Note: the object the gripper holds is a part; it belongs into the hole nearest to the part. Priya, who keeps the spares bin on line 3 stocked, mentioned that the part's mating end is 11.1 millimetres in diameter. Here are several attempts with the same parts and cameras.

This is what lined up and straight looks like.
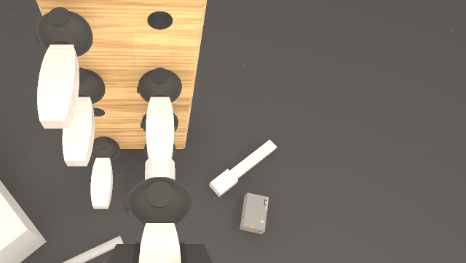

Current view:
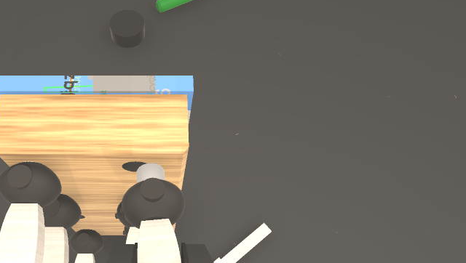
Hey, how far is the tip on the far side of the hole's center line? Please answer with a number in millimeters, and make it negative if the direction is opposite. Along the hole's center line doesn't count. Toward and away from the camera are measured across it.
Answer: 0.3
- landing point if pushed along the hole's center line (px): (150, 167)
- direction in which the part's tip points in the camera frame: [-0.09, -0.78, 0.62]

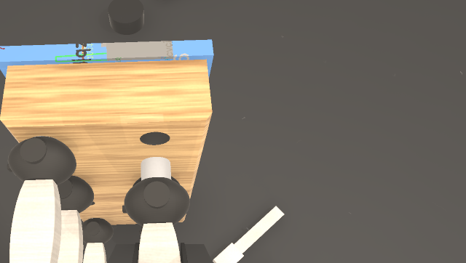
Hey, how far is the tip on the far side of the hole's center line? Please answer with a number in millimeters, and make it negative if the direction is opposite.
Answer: 2.6
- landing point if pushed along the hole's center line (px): (154, 141)
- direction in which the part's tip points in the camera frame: [-0.04, -0.92, 0.39]
